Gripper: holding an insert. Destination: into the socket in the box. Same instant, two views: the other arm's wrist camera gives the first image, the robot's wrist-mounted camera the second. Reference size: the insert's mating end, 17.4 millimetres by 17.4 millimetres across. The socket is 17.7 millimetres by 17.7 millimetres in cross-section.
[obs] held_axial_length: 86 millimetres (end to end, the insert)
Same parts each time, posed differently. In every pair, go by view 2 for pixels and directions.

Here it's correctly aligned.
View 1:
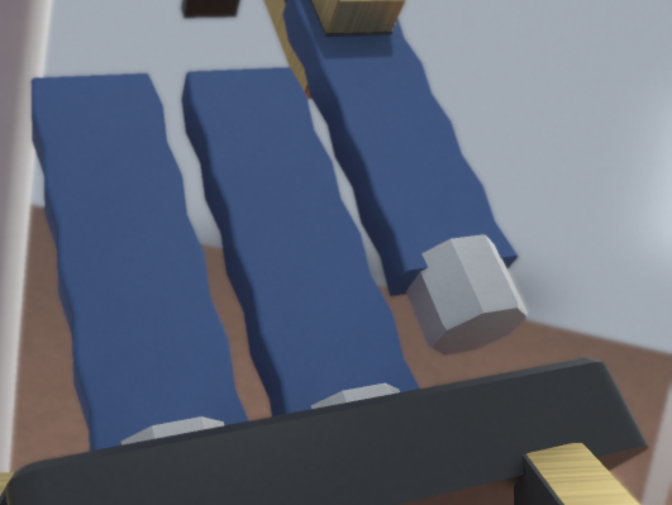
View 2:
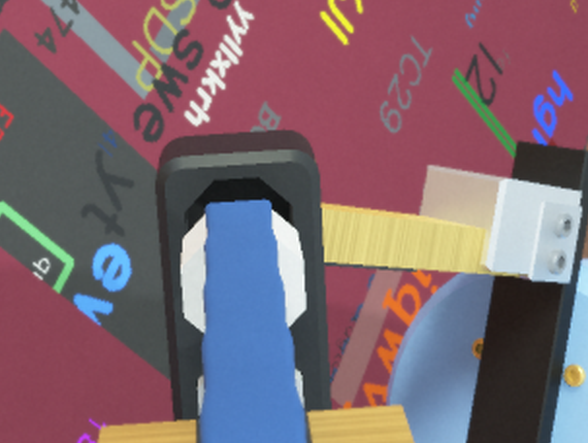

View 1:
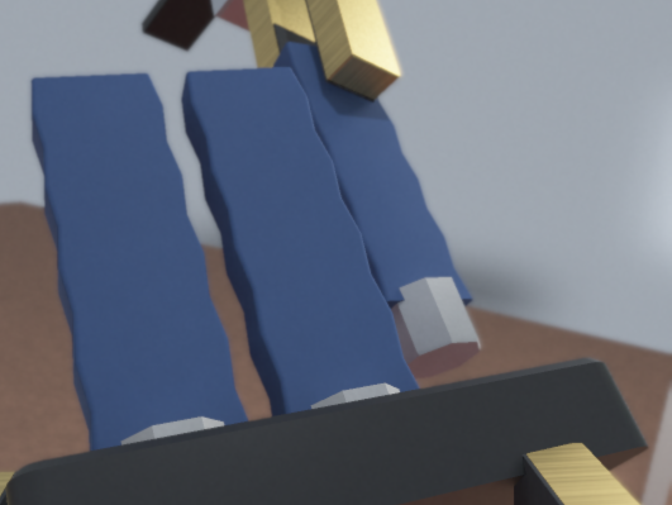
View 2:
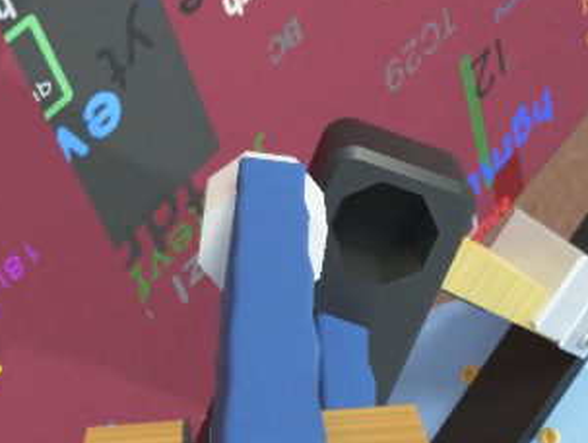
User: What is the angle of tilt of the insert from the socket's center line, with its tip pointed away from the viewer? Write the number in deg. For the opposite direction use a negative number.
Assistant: 0
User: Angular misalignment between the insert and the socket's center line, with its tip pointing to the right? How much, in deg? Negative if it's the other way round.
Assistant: 0

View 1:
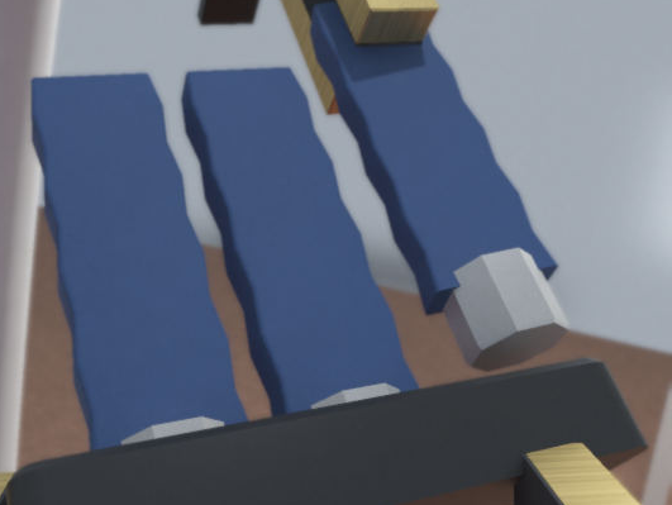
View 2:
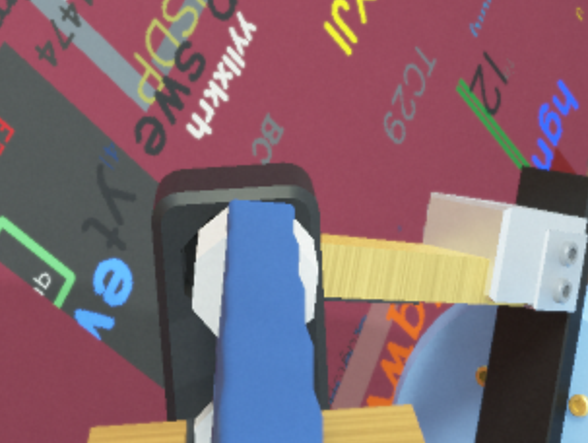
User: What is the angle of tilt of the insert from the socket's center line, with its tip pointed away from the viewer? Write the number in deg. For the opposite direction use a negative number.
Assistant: 0
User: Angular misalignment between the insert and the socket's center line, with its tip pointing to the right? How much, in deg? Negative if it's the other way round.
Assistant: 1

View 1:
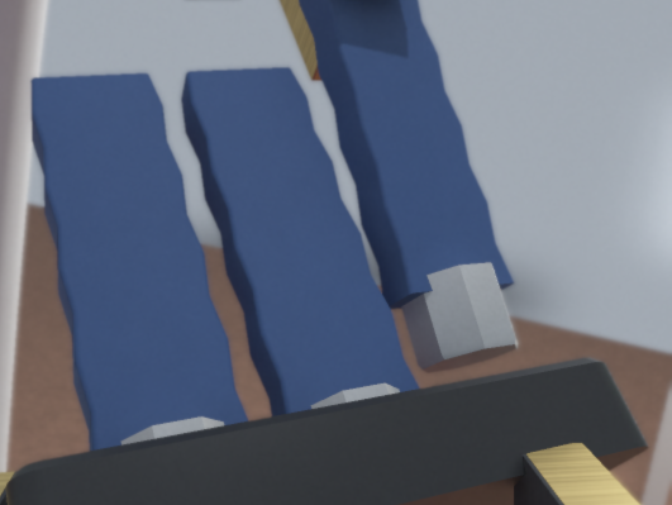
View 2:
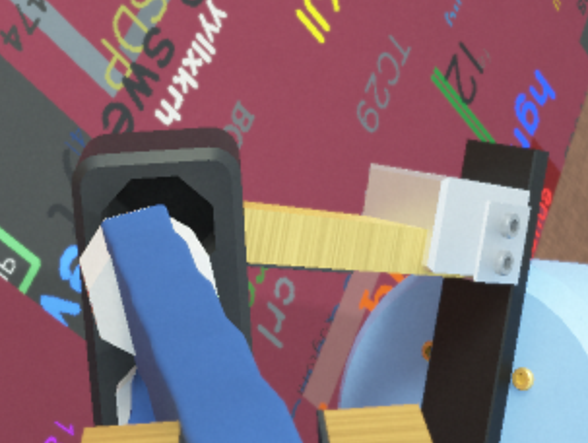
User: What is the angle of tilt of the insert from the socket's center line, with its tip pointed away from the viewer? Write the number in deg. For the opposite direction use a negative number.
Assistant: 3
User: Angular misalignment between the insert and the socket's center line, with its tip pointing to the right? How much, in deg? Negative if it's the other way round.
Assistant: -11

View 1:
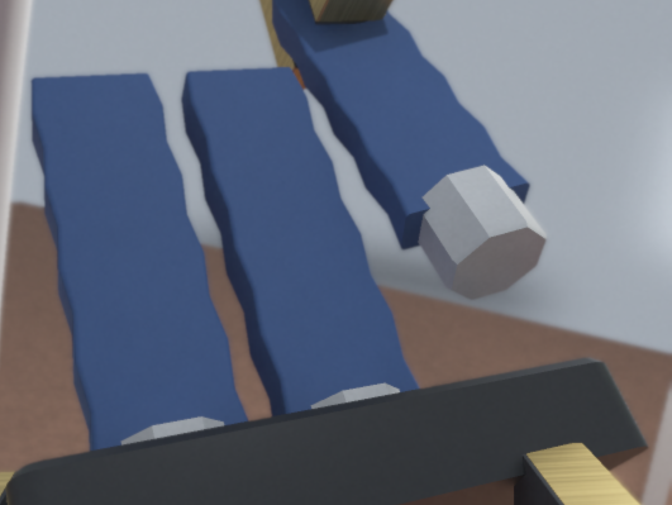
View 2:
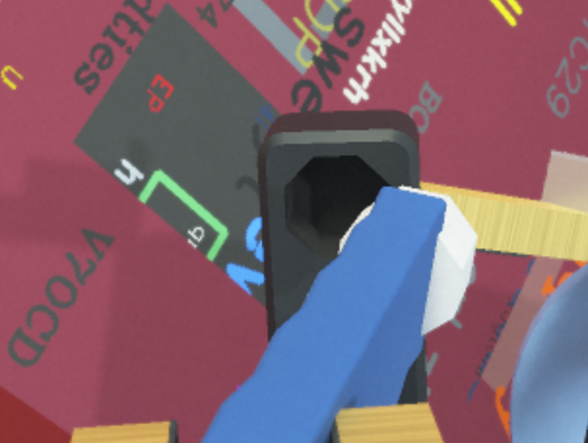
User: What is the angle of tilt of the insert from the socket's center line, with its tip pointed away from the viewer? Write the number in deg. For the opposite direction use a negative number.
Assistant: -2
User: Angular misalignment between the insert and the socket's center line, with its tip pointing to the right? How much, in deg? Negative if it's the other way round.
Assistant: 11

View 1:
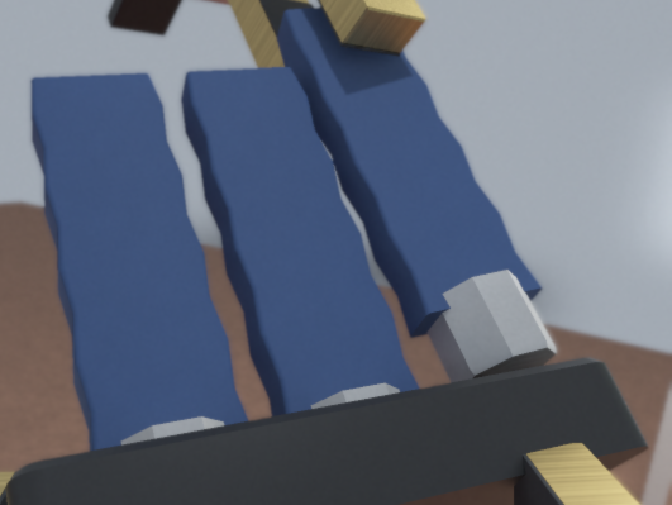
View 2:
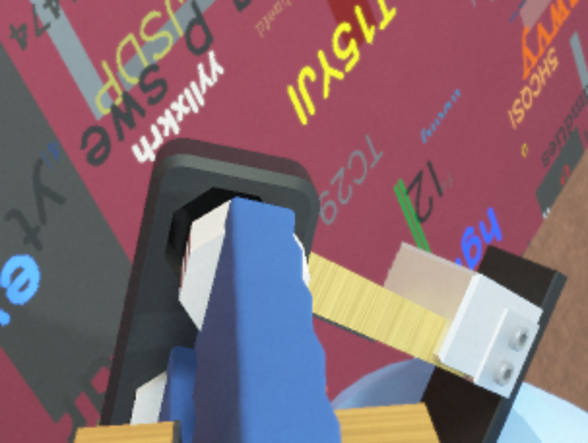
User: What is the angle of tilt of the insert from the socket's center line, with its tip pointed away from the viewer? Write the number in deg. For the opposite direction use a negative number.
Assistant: -3
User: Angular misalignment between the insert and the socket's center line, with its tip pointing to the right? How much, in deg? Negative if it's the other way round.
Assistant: 1
